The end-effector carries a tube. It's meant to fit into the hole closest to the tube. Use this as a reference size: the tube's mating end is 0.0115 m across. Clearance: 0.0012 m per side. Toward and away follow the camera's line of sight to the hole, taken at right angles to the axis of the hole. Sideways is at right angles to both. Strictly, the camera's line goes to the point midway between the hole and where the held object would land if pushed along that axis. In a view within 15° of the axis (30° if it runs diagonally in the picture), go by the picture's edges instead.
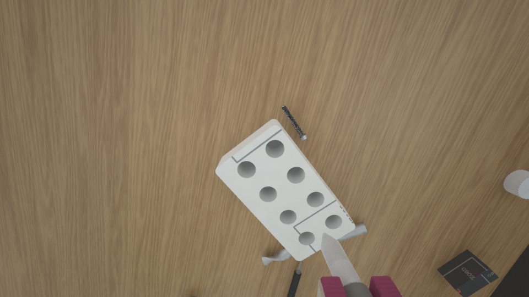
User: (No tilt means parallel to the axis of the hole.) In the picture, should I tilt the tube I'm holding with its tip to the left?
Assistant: No
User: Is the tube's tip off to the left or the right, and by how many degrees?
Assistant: The left, 3.8°
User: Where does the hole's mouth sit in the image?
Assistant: (315, 199)
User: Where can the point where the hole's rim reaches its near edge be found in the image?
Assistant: (312, 192)
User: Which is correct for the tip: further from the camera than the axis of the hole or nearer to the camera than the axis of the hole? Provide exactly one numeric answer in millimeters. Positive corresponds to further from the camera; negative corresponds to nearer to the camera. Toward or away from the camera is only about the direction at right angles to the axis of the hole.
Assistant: 1.8
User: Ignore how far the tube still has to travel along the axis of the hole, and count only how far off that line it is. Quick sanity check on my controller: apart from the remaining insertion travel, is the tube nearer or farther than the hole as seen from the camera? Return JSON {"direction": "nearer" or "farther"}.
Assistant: {"direction": "farther"}
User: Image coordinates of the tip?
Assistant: (324, 234)
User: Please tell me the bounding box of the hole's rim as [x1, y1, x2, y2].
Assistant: [306, 191, 324, 207]
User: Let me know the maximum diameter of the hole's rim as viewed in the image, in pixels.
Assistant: 18
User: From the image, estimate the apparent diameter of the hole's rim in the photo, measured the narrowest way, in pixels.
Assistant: 15
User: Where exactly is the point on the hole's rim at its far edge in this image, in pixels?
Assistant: (318, 206)
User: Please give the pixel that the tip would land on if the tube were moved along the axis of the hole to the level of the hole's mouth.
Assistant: (312, 202)
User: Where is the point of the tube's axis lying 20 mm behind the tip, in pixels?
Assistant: (337, 260)
